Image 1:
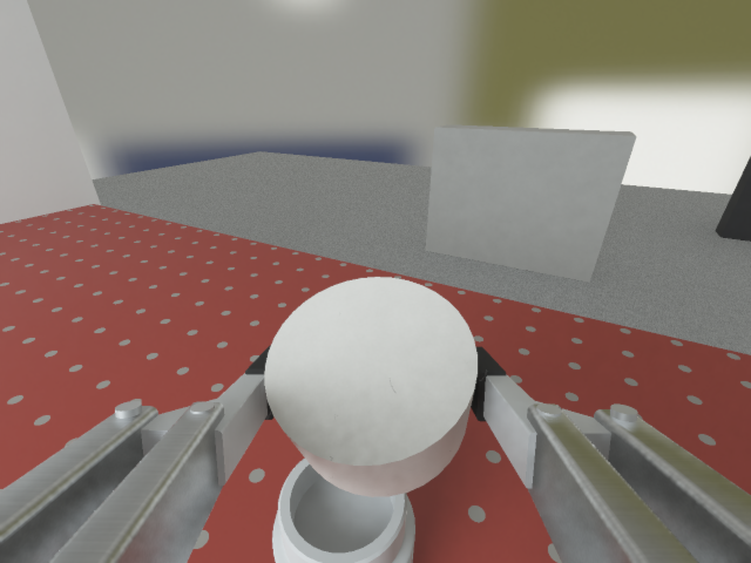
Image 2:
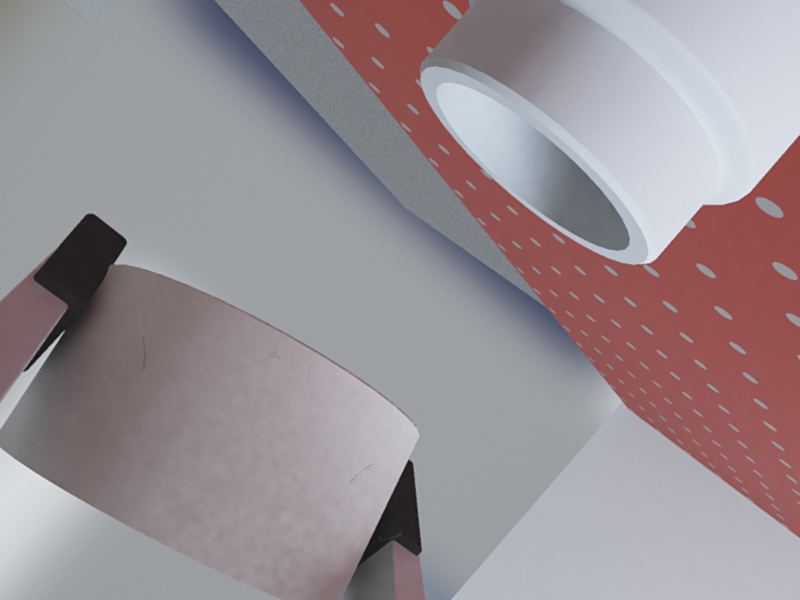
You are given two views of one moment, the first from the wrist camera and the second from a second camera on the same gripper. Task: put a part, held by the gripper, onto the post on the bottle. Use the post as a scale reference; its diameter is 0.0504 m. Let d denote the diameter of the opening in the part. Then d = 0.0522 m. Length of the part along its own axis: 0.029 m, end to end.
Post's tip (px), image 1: [343, 495]
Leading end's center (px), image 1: [379, 400]
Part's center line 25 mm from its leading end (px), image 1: [370, 360]
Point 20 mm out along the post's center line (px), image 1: [340, 461]
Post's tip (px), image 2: [529, 170]
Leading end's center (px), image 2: [264, 358]
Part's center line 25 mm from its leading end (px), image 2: [182, 502]
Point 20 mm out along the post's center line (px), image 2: [451, 259]
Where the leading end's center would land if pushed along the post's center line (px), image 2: [477, 112]
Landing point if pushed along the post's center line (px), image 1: [378, 498]
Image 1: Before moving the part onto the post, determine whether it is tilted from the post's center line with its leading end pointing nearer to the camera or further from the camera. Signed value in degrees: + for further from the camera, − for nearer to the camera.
20
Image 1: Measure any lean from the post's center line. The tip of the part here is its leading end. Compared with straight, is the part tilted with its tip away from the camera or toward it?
It's tilted with its tip away from the camera.
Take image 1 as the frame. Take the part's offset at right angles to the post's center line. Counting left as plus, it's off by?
-13.7 mm
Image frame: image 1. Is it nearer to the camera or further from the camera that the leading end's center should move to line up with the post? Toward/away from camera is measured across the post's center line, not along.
Further
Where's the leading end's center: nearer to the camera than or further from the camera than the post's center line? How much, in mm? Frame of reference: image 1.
Nearer, 2.2 mm
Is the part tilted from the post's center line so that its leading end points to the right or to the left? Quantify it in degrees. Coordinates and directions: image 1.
Right, 8°
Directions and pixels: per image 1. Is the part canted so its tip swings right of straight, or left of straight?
Right
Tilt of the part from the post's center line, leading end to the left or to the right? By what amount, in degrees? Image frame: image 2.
Left, 12°
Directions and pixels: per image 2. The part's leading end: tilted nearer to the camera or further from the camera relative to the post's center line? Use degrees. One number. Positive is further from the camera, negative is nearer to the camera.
17
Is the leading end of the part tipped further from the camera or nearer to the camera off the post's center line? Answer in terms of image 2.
Further
